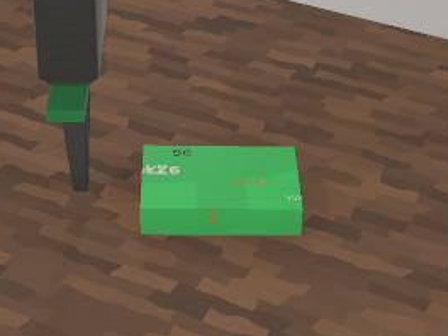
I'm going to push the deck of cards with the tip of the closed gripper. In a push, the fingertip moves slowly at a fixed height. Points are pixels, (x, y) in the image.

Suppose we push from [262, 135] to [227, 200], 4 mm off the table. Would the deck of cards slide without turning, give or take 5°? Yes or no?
No
